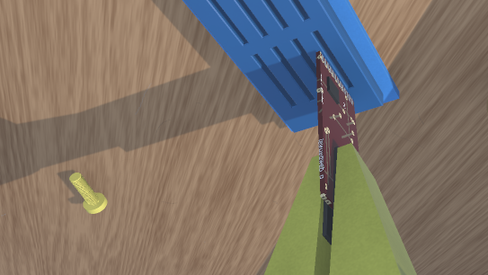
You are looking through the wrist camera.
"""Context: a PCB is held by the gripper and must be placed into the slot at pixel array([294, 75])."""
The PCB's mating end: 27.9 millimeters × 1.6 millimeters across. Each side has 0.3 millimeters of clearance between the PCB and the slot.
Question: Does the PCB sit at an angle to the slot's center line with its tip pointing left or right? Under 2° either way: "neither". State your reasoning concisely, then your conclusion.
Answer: Tip at (335,77)
30 mm back along its center line: (339,136)
If it were straight, that would be at (330,138)
The difference has a component of 9.2 px right
At about 3.01 px/mm, that's 9.2 / 3.01 = 3.1 mm
Its rear end leans asin(3.1 / 30) = 6° that way, so its tip points left
Final answer: left
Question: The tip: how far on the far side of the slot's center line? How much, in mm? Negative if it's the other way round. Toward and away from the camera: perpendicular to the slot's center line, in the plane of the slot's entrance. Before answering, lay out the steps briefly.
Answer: Tip at (335,77), slot at (294,75)
Gap along the axis ≈ 0.6 mm
Pushed straight in, it lands at (335,76)
Its miss has a component of 4.6 px closer to the camera
Scale that way ≈ 2.0 px/mm
Offset = 4.6 / 2.0 = 2.3 mm
Final answer: -2.3
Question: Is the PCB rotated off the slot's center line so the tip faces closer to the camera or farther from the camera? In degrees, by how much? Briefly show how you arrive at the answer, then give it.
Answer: If it were straight, the PCB would be seen about 42° from end-on
It's seen about 41° from end-on
Its rear end leans 42 - 41 = 1° closer to the camera, so its tip points farther from the camera
Final answer: farther, 1°
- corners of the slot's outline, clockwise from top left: (271,48), (276,46), (315,99), (310,101)
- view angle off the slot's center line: 42°
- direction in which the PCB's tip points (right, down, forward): [-0.06, -0.73, 0.68]
